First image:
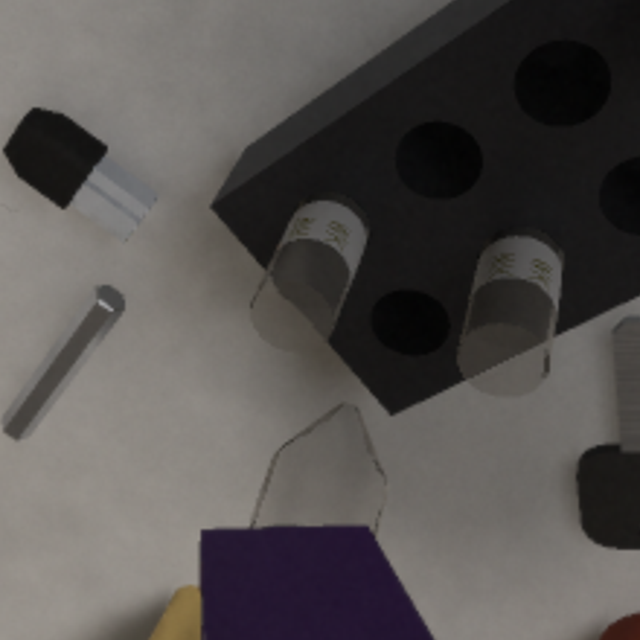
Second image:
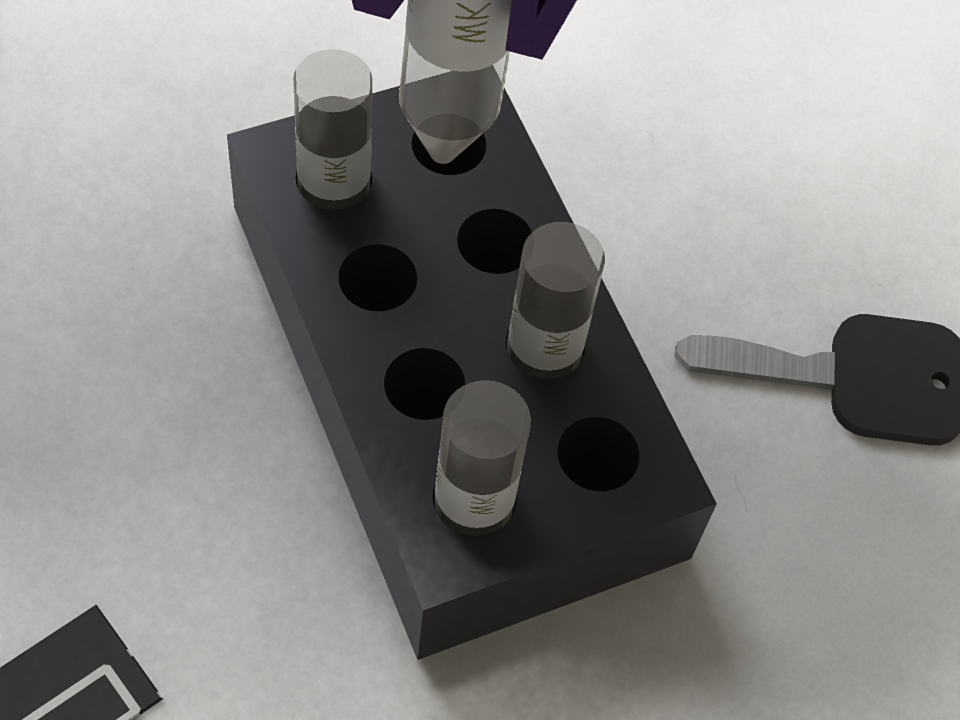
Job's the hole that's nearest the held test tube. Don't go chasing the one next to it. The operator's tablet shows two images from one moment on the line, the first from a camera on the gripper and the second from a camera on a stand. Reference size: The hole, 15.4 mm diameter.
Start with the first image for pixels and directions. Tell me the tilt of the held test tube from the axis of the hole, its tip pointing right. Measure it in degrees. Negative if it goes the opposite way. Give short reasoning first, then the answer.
Tip at [347, 414]
10 mm back along its center line: [332, 464]
If it were straight, that would be at [331, 462]
The difference has a component of 2.0 px right
At about 8.18 px/mm, that's 2.0 / 8.18 = 0.2 mm
Its back end leans asin(0.2 / 10) = 1° that way, so its tip points left
Final answer: -1

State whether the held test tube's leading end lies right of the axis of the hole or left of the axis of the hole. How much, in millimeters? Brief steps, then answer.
Tip at [347, 414], hole at [438, 161]
Gap along the axis ≈ 75.5 mm
Pushed straight in, it lands at [431, 160]
Its miss has a component of 6.5 px left
Scale that way ≈ 5.71 px/mm
Offset = 6.5 / 5.71 = 1.1 mm
Final answer: left, 1.1 mm

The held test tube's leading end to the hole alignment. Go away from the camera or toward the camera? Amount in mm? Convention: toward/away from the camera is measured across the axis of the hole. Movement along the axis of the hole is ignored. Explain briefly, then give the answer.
The first image: tip at [347, 414], hole at [438, 161]
The second image: tip at [442, 153], hole at [424, 383]
Let g be the gap along the axis, d the offset away from the first image's camera, and s the offset to the right in the first image
s ≈ -1.1 mm
In the first image it looks 34.4 mm out along the axis: 0.45 g + 0.89 d = 34.4
In the second image it looks 34.5 mm out along the axis: 0.47 g - 0.4 d + 0.79 s = 34.5
Solving: g = 75.6 mm, d = 0.4 mm
Final answer: toward, 0.4 mm

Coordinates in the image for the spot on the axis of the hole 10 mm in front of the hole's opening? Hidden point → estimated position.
[430, 186]

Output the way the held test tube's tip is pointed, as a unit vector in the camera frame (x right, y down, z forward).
[0.31, -0.56, 0.77]

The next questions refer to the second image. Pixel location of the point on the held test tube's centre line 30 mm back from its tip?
[460, 21]

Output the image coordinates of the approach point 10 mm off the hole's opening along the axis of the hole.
[426, 358]

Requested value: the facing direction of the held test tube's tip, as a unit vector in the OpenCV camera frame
[-0.10, 0.49, 0.87]

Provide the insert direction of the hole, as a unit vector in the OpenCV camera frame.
[-0.07, 0.48, 0.87]

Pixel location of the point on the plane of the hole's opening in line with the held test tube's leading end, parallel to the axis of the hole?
[422, 388]

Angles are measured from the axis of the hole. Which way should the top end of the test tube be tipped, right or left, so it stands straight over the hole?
It should be tipped left.
